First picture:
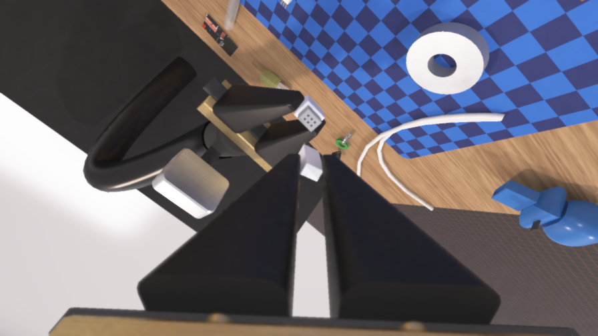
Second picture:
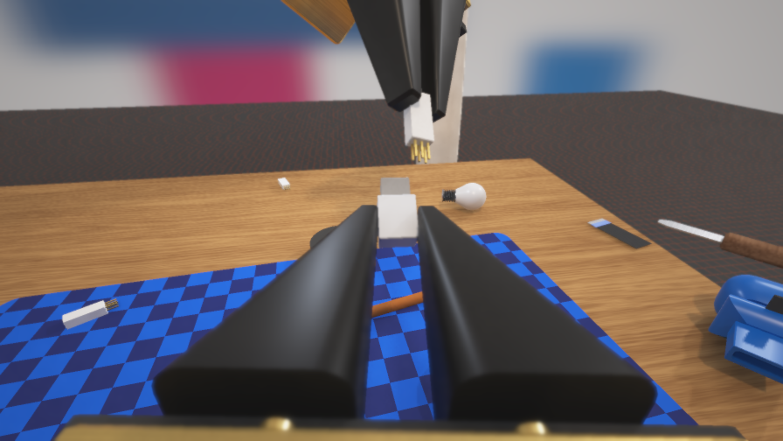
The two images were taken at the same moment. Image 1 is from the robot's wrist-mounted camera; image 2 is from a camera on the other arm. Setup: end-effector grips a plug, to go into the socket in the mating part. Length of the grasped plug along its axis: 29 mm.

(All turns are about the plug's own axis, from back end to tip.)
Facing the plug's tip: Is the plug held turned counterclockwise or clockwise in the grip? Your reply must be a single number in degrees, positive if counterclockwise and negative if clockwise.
27
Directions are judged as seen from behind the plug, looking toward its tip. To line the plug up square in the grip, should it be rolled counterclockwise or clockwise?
Counterclockwise
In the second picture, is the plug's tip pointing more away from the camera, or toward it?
Toward
